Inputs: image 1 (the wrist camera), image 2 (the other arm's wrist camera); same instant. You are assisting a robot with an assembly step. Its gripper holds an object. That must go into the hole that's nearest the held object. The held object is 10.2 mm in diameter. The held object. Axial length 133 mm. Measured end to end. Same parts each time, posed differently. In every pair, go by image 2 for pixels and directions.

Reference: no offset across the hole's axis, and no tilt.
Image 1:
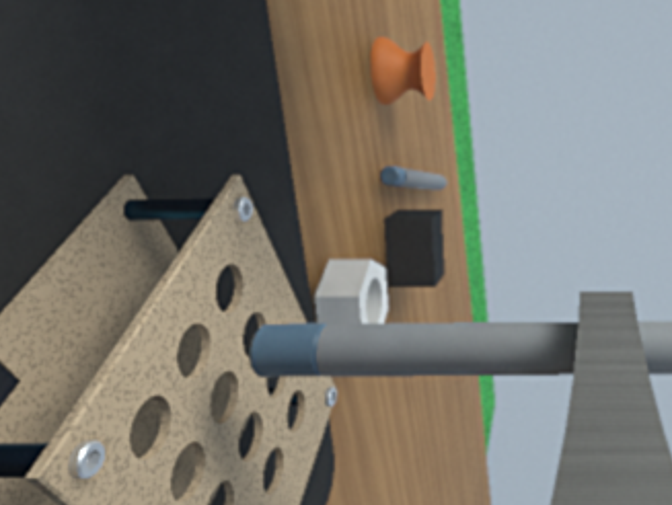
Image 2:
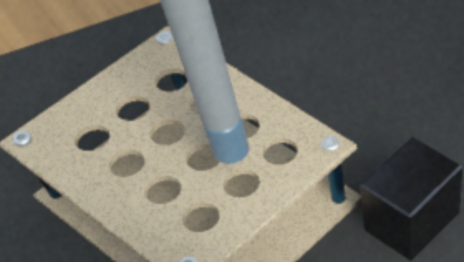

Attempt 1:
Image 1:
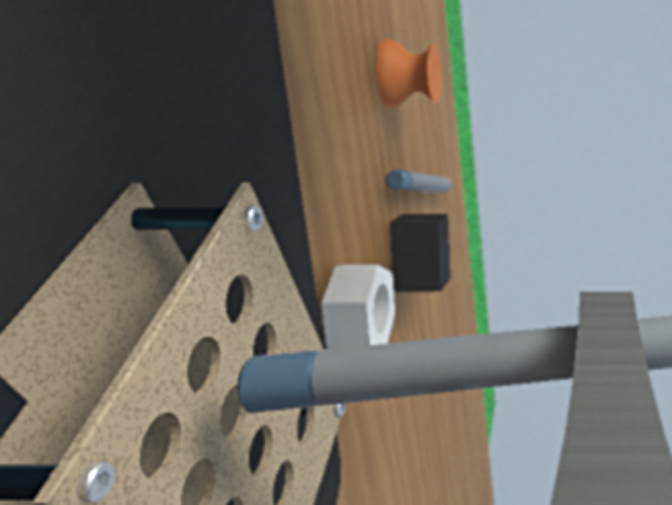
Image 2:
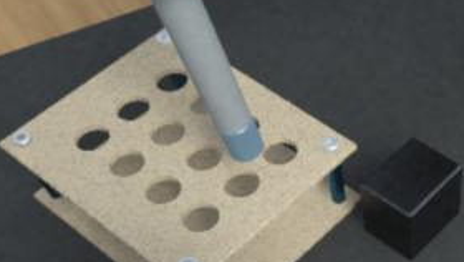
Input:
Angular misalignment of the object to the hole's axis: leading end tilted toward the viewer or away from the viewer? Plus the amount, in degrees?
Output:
3° away
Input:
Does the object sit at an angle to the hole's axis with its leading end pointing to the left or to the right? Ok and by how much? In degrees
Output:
7° right
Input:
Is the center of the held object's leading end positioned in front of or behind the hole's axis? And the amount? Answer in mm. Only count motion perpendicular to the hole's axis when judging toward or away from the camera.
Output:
2.2 mm behind
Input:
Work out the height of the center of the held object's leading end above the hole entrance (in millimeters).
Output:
10.2
